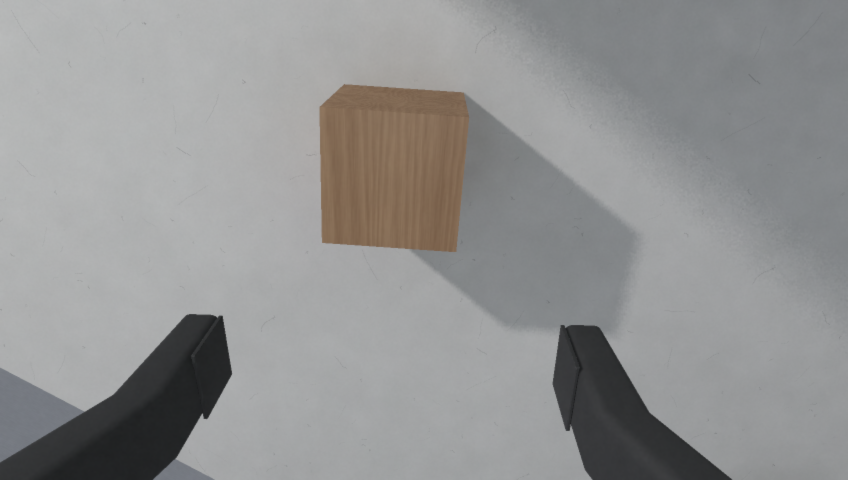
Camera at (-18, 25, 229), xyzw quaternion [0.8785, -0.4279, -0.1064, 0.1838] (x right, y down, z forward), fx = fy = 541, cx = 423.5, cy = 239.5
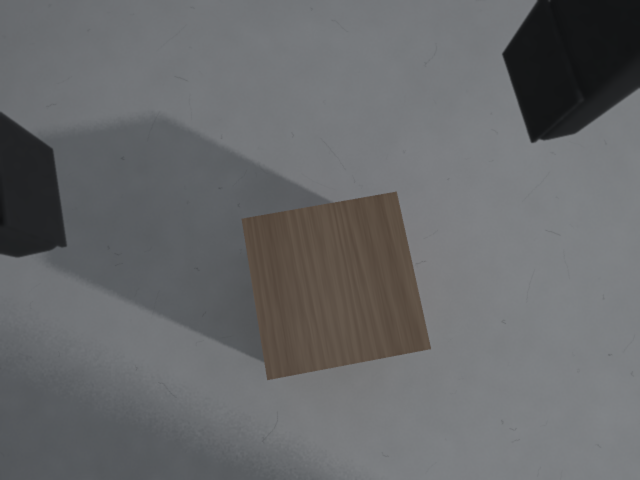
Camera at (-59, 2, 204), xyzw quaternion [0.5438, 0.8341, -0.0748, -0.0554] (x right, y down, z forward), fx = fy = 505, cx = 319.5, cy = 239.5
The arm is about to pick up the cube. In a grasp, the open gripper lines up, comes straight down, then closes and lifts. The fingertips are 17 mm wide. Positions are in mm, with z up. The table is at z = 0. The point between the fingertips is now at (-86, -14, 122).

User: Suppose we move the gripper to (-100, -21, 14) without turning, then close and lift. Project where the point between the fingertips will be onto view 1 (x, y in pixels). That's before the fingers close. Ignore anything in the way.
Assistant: (407, 229)

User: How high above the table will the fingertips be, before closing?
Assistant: 14 mm

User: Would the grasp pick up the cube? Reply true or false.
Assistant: false
